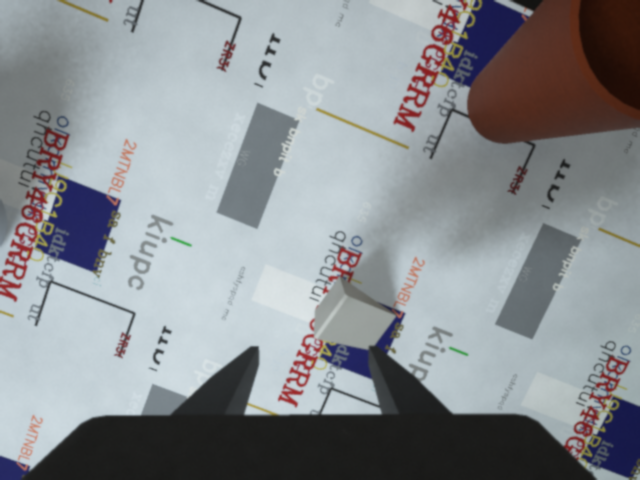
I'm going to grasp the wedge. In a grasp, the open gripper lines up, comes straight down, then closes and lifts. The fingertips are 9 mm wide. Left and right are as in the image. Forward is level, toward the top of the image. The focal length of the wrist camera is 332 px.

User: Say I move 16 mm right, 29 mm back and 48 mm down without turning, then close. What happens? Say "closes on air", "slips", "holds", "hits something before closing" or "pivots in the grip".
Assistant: closes on air

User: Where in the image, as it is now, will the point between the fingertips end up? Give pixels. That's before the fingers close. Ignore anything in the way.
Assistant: [341, 365]

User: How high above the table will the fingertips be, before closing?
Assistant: 27 mm
